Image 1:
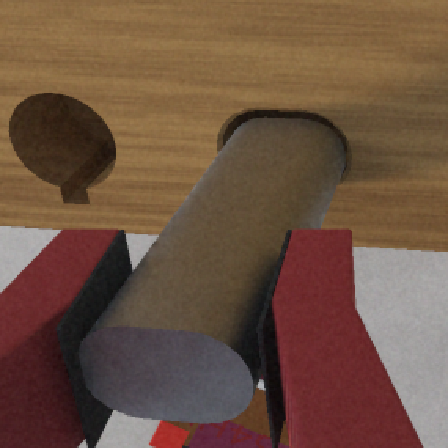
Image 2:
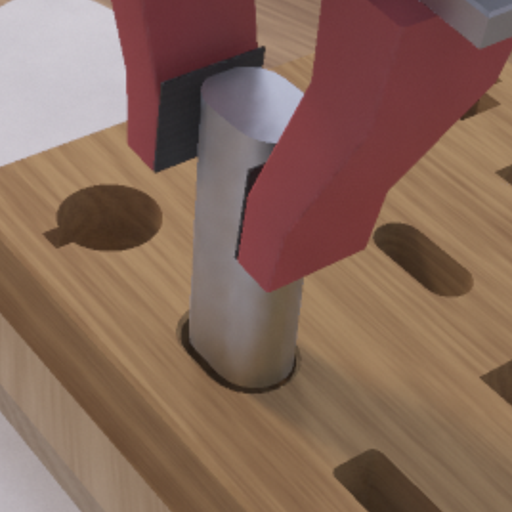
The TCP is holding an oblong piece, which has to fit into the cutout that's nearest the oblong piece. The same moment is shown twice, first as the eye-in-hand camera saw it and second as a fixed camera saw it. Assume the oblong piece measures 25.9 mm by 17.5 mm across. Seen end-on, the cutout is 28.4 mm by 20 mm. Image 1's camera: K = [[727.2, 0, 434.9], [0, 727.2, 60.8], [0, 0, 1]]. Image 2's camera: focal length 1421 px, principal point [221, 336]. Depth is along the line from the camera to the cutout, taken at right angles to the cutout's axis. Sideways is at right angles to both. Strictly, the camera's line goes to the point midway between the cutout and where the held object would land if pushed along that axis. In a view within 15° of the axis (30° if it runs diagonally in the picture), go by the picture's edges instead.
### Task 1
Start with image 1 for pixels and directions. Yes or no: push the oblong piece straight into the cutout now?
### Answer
Yes. It's lined up and straight, so push it straight in.
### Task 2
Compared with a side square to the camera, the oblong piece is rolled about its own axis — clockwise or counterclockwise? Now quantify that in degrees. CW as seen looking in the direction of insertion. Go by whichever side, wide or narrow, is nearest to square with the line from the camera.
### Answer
Counterclockwise, 29°
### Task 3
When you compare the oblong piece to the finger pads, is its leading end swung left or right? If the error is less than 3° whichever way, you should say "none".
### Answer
Right
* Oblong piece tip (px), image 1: [287, 153]
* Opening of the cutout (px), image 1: [284, 153]
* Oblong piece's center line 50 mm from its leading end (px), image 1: [198, 314]
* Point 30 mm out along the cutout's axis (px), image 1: [237, 236]
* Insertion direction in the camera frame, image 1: [0.09, -0.39, 0.92]
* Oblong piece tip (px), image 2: [240, 346]
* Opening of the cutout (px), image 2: [238, 345]
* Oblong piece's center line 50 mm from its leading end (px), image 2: [257, 157]
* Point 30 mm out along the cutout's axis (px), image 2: [247, 237]
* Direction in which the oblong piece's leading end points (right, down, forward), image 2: [-0.05, 0.72, 0.69]
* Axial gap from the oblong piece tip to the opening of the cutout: 0.2 mm
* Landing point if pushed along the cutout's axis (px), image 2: [240, 347]
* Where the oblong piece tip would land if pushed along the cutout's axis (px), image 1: [288, 153]
